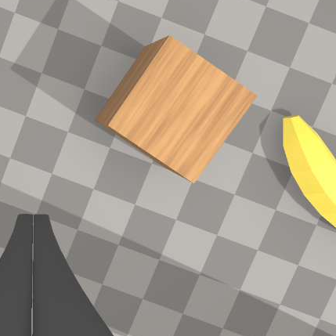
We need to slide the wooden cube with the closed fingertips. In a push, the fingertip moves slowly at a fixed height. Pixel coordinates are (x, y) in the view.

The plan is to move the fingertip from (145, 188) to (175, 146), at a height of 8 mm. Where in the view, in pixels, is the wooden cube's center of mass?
(167, 109)

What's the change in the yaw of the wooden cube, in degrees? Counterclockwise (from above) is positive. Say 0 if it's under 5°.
19
